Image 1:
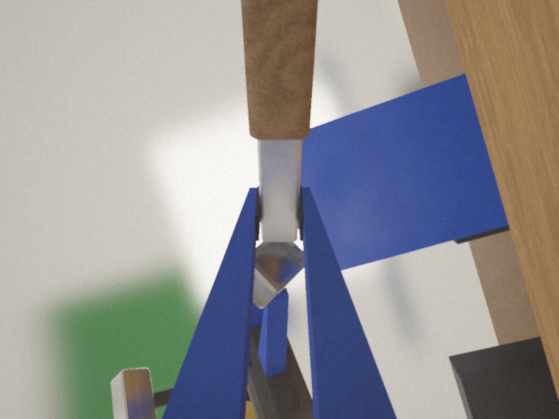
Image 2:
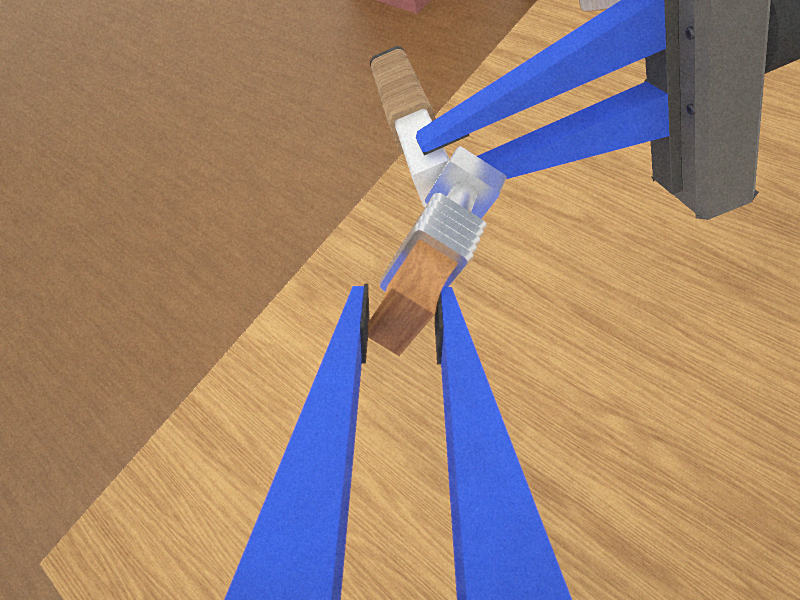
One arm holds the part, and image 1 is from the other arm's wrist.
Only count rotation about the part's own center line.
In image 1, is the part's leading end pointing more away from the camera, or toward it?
toward

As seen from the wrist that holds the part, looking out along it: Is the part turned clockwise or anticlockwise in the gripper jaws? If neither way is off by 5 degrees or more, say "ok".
clockwise

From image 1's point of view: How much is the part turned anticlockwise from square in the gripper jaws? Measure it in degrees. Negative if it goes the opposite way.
25
